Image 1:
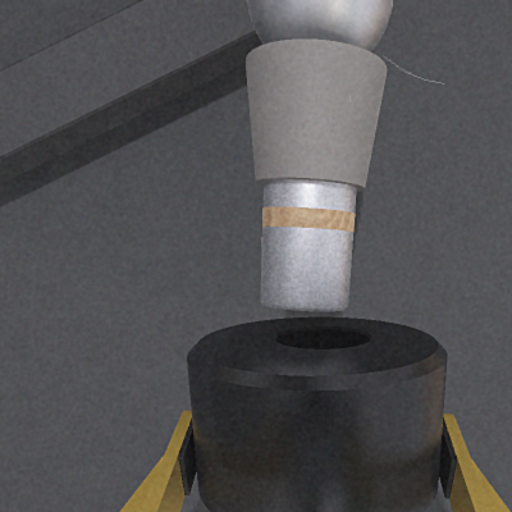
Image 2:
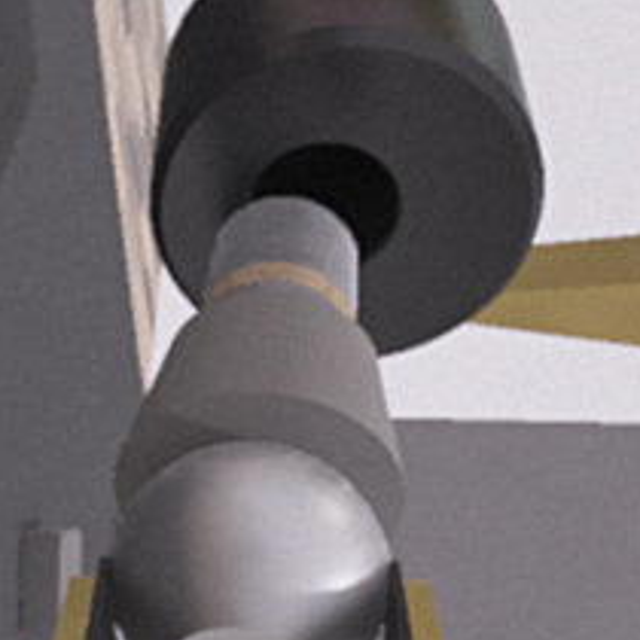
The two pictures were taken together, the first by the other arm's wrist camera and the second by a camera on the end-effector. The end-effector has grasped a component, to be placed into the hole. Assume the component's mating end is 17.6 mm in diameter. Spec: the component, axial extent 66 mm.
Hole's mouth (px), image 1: (323, 336)
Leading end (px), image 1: (304, 306)
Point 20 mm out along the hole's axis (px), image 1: (322, 230)
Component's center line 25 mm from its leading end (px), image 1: (310, 173)
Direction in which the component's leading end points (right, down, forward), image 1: [-0.06, 0.97, 0.24]
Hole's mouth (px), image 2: (323, 211)
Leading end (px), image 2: (284, 259)
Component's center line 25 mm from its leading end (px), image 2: (270, 384)
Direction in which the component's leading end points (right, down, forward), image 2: [0.10, -0.68, 0.72]
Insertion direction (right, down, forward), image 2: [0.03, -0.74, 0.68]
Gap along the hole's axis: 5 mm
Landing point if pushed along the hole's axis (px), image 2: (284, 234)
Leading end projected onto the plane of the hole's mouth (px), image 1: (304, 331)
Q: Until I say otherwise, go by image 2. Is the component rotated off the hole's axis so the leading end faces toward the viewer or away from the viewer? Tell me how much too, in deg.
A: 4° away
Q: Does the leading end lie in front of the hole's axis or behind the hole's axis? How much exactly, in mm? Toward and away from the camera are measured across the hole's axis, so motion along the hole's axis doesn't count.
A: 3 mm behind
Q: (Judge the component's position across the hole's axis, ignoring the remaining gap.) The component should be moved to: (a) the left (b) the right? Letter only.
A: b
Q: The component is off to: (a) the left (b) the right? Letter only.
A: a
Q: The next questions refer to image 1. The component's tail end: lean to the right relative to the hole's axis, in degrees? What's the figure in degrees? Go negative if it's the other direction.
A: 4
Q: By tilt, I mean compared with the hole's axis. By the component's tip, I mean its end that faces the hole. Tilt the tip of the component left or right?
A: Right
